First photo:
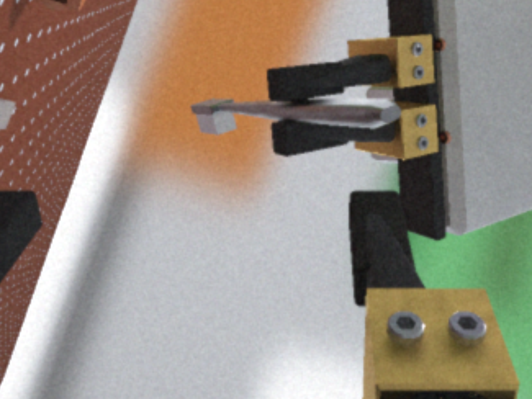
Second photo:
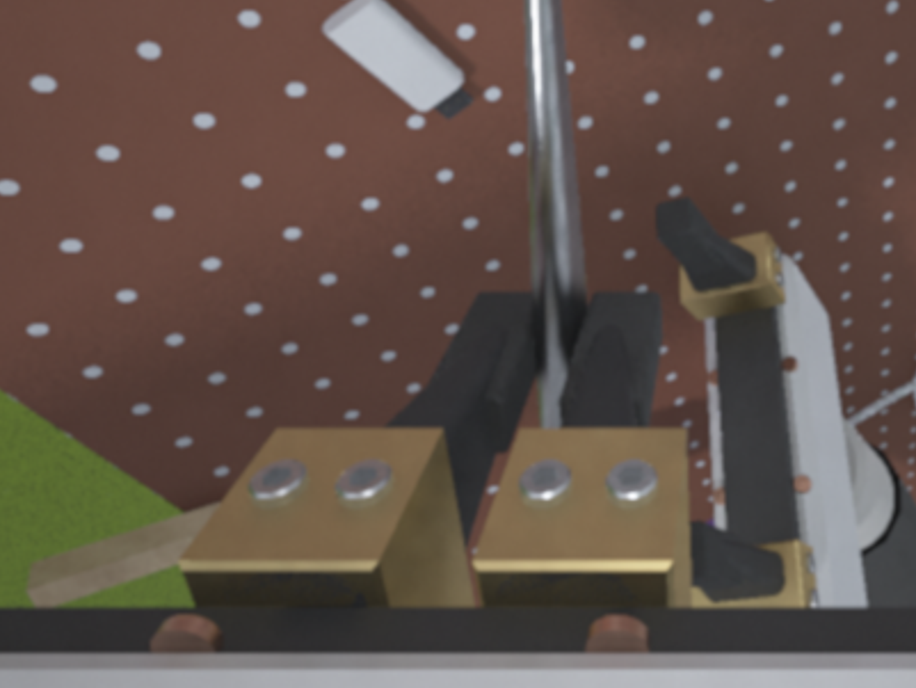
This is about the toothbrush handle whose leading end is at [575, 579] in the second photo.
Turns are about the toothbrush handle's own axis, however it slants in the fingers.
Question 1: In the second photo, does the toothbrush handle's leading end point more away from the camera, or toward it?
Away
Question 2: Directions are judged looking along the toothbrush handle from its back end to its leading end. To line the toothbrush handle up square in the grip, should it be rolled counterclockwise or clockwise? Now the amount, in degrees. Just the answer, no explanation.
Counterclockwise, 9°
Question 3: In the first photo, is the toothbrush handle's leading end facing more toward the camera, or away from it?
Toward
